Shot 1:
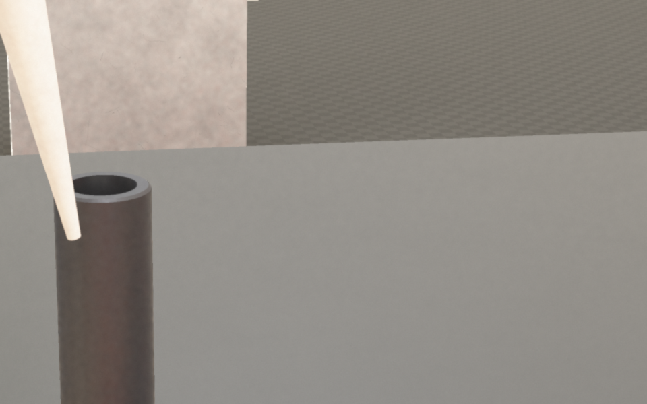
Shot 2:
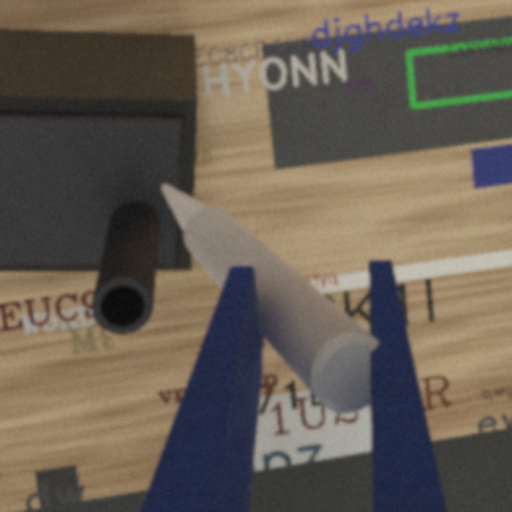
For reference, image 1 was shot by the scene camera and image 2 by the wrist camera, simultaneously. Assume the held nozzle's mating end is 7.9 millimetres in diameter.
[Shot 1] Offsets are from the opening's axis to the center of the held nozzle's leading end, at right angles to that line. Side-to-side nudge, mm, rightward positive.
3.8 mm

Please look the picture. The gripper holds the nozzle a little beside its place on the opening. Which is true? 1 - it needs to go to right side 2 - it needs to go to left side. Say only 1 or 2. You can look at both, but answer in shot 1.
1

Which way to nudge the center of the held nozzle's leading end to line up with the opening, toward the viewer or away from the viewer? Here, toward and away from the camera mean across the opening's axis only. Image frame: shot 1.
Away

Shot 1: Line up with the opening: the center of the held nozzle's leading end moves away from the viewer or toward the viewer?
Away

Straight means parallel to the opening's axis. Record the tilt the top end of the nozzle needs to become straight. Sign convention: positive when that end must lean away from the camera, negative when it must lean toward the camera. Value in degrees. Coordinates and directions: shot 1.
8°

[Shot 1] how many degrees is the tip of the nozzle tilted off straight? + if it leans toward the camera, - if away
-8°

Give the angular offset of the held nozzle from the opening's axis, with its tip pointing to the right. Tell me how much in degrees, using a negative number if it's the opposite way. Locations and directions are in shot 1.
10

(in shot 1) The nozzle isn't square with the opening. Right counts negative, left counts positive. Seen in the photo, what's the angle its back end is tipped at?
10°
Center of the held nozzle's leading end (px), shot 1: [74, 236]
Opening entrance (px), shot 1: [102, 185]
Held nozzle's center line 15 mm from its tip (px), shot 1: [47, 122]
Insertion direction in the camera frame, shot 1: [-0.02, 0.95, 0.31]
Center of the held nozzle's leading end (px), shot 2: [164, 187]
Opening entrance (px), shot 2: [122, 306]
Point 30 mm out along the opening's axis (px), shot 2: [113, 366]
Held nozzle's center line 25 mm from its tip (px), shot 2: [187, 210]
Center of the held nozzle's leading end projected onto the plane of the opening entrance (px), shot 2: [164, 183]
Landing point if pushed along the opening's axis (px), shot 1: [74, 257]
